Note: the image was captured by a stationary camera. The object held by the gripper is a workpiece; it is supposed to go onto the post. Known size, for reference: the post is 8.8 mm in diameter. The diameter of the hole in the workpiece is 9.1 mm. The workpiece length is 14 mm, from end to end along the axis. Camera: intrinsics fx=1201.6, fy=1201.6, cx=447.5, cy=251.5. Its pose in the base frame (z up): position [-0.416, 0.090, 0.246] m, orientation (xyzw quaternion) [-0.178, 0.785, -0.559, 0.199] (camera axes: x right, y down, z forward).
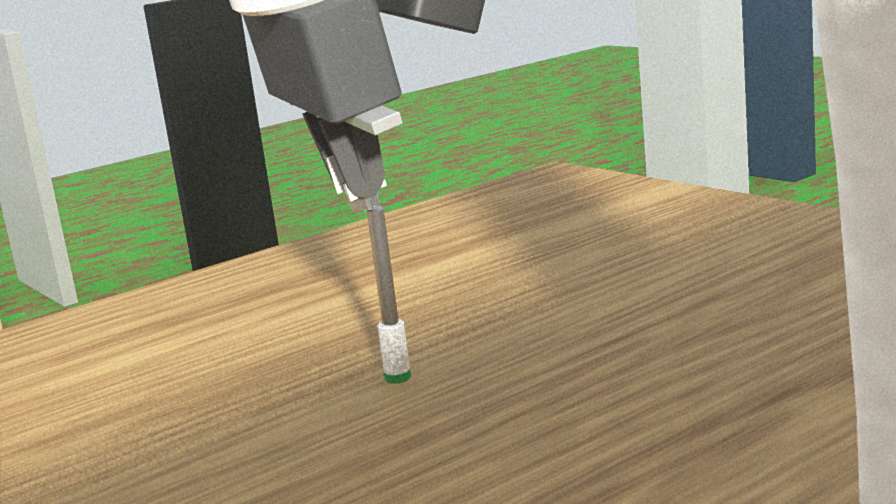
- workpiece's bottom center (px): (365, 205)
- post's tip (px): (374, 207)
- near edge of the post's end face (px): (375, 209)
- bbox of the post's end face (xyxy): [367, 205, 381, 209]
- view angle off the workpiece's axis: 68°
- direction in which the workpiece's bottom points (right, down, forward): [0.25, 0.87, 0.42]
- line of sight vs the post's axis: 75°
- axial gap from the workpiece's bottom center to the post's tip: 2.3 mm
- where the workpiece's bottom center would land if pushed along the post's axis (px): (365, 209)
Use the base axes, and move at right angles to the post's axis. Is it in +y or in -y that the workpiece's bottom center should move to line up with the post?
-y
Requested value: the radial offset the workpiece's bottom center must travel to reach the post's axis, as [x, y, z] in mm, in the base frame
[-2.5, -4.2, 0.0]
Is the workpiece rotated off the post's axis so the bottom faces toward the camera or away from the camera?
away
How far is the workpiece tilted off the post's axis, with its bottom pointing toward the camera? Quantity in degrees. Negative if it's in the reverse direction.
-8
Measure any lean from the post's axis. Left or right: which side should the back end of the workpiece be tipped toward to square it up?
Right
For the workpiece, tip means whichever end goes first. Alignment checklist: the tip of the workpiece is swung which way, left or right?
right
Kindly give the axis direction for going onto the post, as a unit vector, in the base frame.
[0.00, 0.00, -1.00]
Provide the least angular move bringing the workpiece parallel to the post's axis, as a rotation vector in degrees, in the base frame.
[11, -3, 0]
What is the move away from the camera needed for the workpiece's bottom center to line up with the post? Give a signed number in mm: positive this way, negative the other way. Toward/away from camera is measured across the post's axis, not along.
2.0
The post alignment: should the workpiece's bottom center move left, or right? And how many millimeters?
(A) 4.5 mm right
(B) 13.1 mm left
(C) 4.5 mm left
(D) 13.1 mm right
A
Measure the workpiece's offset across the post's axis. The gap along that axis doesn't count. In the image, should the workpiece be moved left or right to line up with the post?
Right
